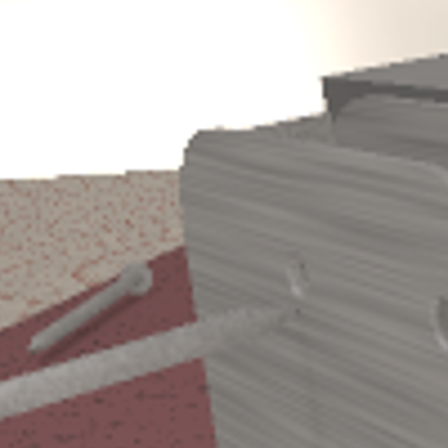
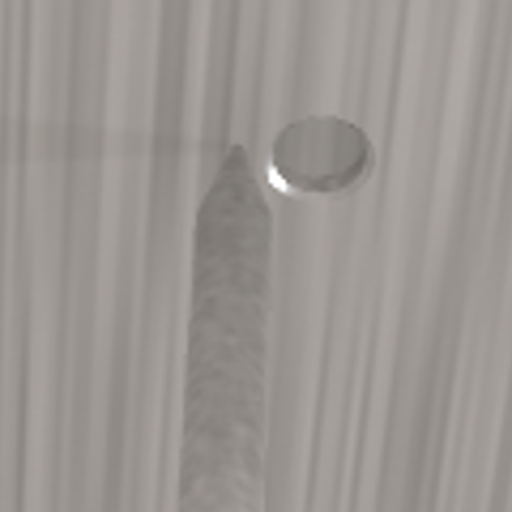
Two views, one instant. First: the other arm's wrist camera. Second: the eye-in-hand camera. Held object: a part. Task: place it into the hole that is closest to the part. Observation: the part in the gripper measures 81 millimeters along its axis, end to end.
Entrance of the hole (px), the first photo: (296, 273)
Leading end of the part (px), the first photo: (298, 309)
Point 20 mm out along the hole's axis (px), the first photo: (168, 303)
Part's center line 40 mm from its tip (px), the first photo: (42, 387)
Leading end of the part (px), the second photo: (237, 148)
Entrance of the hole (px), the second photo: (320, 160)
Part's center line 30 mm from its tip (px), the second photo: (221, 479)
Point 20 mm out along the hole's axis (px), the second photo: (335, 371)
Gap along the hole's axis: 0.2 mm
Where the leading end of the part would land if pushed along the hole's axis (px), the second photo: (237, 146)
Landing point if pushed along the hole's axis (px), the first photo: (299, 309)
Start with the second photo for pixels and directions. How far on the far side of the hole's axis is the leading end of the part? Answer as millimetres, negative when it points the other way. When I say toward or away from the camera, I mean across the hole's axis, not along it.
-1.5
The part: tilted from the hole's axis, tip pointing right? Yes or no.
Yes
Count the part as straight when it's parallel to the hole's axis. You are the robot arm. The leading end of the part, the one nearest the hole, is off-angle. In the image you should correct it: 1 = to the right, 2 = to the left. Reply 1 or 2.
2
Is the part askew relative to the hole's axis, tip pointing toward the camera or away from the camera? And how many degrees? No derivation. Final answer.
Away, 0.3 deg
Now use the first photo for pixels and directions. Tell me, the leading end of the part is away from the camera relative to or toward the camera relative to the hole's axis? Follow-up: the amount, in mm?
Away, 2.2 mm
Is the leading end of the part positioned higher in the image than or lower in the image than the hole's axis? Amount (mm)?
Lower, 5.2 mm
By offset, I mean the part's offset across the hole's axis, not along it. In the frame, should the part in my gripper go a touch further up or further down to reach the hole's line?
up
